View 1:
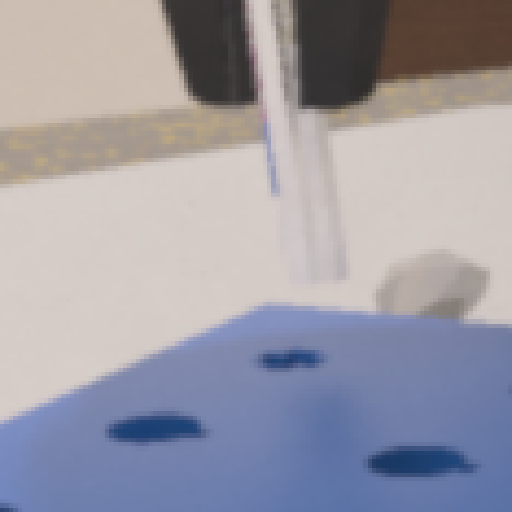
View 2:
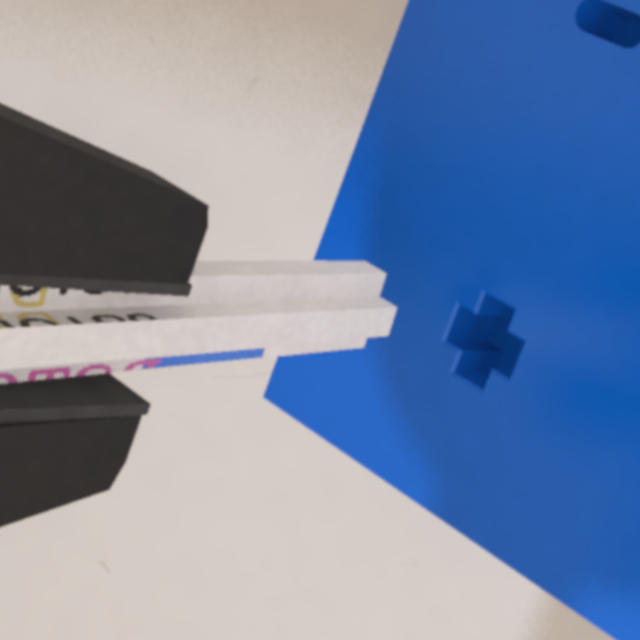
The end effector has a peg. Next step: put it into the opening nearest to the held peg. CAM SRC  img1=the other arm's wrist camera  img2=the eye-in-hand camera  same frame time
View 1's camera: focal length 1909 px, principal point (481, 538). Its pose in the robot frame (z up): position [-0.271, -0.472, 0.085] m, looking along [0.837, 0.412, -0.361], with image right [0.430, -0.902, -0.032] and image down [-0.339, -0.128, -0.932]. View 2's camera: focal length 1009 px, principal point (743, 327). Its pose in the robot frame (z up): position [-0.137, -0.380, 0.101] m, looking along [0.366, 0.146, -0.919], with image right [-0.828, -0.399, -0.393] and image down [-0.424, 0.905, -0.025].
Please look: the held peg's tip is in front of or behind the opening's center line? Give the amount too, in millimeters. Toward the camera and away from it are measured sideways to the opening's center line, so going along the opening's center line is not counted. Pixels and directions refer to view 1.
Behind, 6.6 mm

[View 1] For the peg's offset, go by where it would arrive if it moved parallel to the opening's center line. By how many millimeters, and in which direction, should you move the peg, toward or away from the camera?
6.6 mm toward the camera

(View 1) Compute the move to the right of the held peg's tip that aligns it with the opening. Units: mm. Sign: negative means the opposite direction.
-3.9

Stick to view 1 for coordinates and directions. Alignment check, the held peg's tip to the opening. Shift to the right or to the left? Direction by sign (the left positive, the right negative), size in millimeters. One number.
3.9

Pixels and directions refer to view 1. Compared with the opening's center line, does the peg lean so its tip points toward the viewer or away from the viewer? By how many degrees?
Toward, 3°

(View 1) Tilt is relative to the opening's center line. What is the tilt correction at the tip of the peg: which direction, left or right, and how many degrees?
Left, 4°

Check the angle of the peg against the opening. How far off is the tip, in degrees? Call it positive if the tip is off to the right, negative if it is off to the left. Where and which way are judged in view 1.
+4°
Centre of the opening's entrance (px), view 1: (290, 359)
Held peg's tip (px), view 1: (317, 280)
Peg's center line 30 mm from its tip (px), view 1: (281, 26)
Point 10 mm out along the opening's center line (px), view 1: (284, 277)
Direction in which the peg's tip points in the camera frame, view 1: [0.11, 0.94, 0.32]
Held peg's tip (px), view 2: (364, 304)
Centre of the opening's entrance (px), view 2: (482, 341)
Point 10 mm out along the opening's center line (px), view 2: (408, 339)
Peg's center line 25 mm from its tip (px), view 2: (80, 318)
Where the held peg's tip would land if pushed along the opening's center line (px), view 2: (423, 308)
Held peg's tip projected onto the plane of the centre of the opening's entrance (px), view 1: (321, 342)

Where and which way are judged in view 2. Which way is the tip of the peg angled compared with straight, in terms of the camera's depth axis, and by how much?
Toward the camera, 2°

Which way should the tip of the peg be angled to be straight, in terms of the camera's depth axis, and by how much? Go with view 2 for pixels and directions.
Away from the camera, 2°

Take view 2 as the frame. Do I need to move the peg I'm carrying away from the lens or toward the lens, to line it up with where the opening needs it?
I need to move it toward the lens.

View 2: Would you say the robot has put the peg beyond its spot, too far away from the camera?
Yes

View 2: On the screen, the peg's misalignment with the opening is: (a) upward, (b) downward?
(a) upward
